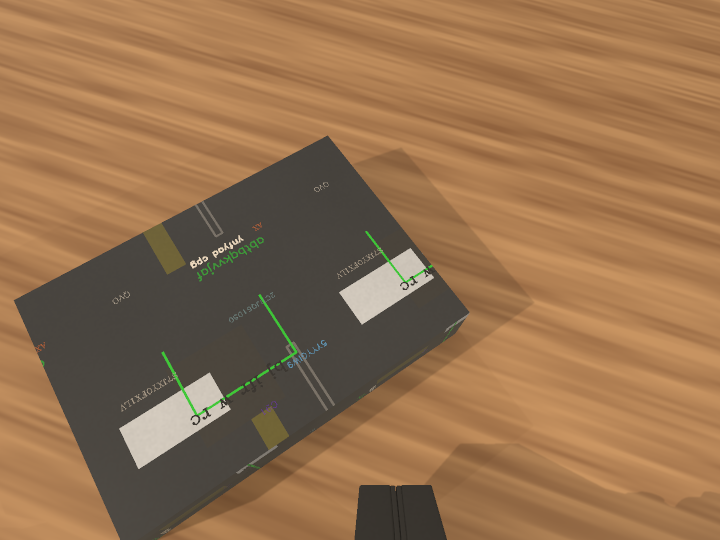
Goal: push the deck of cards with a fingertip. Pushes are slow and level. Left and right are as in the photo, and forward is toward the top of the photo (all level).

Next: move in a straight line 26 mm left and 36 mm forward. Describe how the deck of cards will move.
It slides along with almost no turn.

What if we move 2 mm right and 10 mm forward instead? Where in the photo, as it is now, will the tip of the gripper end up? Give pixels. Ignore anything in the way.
(402, 470)
